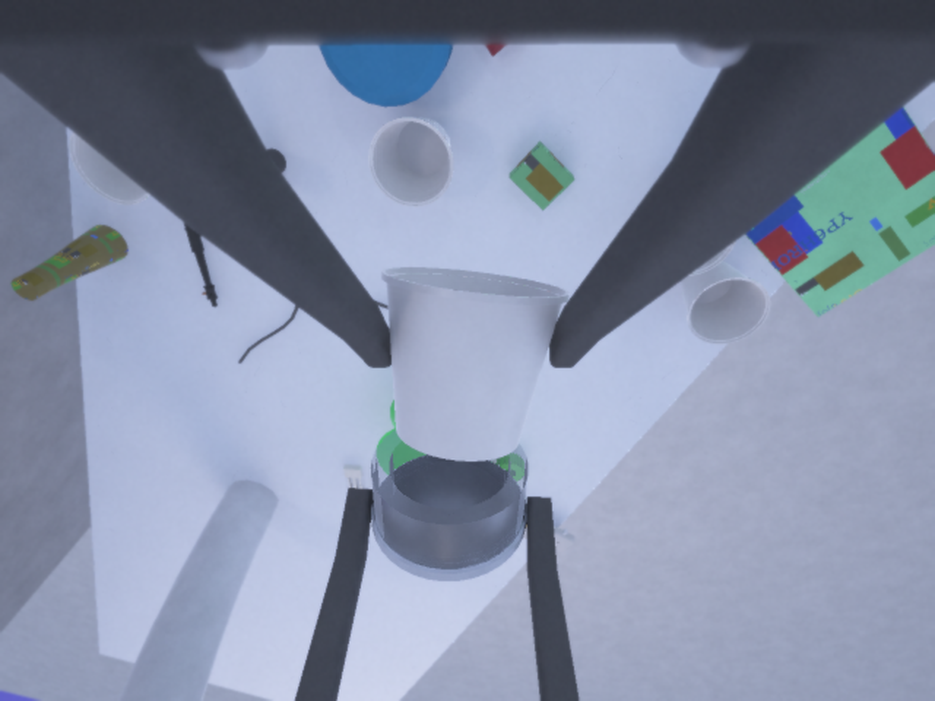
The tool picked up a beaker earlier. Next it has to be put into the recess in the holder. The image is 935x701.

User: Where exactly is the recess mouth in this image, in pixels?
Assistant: [450, 461]

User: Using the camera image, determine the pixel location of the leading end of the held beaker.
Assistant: [457, 431]

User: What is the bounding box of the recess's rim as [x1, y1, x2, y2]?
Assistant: [389, 423, 510, 508]

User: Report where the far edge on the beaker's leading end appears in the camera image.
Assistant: [456, 408]

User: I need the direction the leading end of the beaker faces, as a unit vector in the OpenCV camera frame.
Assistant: [-0.11, 0.96, 0.25]

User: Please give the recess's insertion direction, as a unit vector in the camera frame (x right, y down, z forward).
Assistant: [-0.03, 0.87, 0.50]

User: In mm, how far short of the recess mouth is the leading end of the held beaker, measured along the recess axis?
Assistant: 20.3 mm

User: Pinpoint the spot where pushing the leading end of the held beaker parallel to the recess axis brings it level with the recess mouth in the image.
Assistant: [456, 476]

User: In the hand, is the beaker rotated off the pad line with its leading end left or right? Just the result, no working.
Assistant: Left

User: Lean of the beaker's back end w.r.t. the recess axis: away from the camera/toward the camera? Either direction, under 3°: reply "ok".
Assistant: Away

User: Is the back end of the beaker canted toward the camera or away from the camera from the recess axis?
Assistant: Away

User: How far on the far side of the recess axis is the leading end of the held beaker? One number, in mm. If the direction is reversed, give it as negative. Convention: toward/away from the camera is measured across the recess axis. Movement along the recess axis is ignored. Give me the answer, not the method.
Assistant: -7.5

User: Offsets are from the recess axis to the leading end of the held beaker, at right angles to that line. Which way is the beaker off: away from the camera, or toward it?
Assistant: toward

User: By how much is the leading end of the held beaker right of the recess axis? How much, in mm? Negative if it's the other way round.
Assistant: 2.5

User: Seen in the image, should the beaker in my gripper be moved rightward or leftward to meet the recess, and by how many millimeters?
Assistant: Leftward, 2.5 mm
